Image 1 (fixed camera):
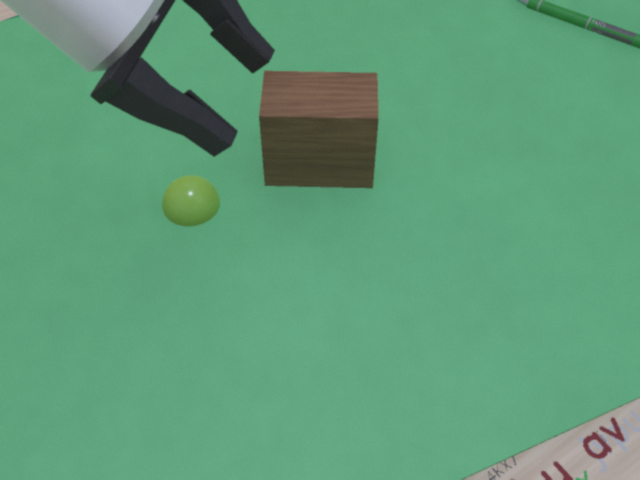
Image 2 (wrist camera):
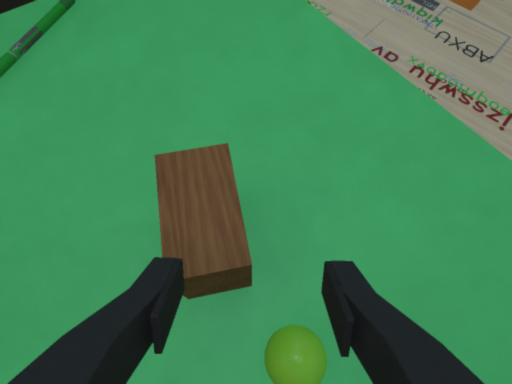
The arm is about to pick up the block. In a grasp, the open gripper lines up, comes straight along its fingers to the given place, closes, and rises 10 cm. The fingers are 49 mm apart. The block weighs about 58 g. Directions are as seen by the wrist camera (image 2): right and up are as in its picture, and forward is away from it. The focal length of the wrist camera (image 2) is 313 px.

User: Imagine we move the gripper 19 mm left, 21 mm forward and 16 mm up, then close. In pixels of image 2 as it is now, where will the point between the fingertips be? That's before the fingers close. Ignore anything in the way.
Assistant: (208, 223)

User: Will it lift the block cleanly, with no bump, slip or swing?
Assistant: Yes

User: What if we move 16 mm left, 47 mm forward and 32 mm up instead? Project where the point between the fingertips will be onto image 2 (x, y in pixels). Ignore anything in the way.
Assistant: (222, 186)

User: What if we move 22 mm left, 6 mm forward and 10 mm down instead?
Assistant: (194, 297)
